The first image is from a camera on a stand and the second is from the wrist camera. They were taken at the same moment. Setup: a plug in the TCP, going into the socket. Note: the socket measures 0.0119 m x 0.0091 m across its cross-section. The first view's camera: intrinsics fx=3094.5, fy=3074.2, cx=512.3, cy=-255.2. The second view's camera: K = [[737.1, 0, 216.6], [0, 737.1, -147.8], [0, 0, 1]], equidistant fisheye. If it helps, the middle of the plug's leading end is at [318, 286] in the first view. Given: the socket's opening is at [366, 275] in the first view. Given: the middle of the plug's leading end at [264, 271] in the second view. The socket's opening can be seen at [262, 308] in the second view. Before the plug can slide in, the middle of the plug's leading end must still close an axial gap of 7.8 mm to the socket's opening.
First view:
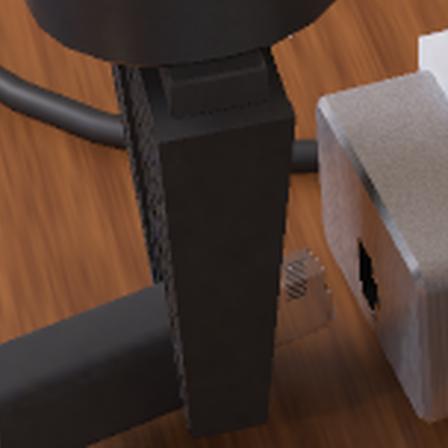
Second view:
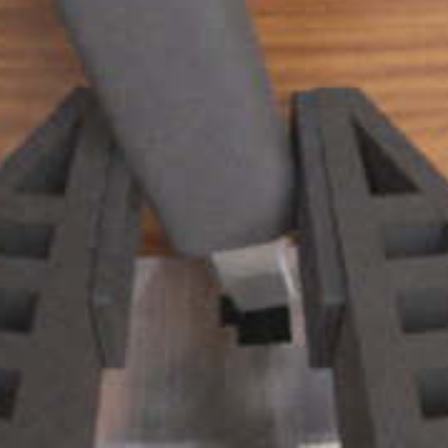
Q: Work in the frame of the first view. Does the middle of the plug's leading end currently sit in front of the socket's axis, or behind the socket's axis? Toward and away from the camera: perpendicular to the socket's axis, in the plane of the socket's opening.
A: Behind
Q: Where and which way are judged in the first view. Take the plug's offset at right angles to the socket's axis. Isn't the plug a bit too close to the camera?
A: No
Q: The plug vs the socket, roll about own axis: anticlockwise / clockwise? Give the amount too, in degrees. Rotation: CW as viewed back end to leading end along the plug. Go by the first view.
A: Clockwise, 1°
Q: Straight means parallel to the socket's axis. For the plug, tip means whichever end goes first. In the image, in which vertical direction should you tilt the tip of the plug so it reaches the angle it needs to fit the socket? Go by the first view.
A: Down
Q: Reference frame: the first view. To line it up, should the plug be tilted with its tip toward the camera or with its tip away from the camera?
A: Tilt it 7° with its tip toward the camera.
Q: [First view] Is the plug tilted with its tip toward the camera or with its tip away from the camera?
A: It's tilted 7° with its tip away from the camera.
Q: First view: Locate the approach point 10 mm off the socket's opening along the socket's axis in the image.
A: [306, 292]
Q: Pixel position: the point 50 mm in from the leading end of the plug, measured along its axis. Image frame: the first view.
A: [23, 403]
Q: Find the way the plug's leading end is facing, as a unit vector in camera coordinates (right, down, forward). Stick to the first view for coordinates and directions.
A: [0.86, -0.28, 0.43]
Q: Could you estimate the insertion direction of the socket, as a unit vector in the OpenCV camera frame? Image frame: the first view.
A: [0.93, -0.21, 0.30]
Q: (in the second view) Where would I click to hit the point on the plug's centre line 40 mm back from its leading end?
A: [162, 13]
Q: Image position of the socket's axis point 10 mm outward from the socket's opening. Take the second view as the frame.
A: [256, 263]
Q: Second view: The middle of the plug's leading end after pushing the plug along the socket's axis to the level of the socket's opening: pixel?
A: [268, 305]
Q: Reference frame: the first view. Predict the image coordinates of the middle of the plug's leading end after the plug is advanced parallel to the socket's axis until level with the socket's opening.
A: [364, 273]
